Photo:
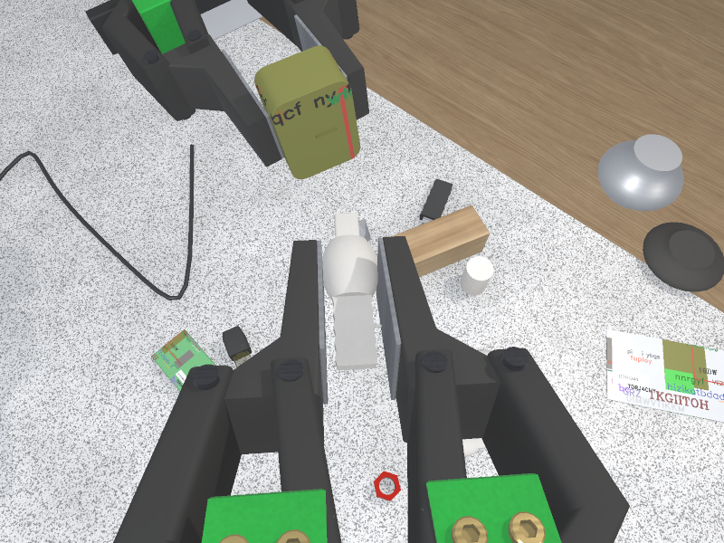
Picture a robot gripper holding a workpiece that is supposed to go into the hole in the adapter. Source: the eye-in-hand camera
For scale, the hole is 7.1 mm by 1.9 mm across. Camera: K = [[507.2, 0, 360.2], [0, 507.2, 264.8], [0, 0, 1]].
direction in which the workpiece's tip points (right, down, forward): [-0.07, -0.84, 0.53]

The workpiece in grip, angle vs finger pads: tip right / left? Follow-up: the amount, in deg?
0°

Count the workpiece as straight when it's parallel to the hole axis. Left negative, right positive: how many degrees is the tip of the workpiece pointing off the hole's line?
18°

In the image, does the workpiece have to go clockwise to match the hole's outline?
No.

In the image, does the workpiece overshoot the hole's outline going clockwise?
Yes.
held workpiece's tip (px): [345, 214]
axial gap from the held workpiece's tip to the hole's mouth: 29.5 mm
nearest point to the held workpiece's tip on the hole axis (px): [365, 205]

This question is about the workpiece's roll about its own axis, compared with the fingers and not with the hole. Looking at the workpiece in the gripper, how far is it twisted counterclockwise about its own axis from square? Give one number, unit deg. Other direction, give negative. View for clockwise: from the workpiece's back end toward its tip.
0
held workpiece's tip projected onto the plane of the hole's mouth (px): [308, 141]
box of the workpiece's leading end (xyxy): [334, 212, 357, 216]
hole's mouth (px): [326, 132]

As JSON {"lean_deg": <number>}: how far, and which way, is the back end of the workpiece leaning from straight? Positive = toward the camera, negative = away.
{"lean_deg": 9}
